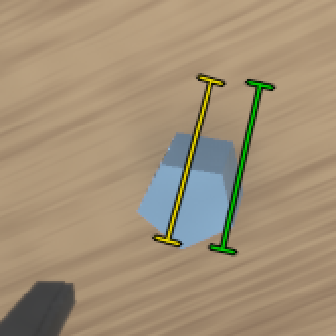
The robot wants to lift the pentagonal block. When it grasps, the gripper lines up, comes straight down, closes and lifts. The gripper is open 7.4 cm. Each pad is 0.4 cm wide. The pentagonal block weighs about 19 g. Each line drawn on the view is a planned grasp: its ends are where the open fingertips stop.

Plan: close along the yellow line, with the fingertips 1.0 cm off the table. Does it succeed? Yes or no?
Yes
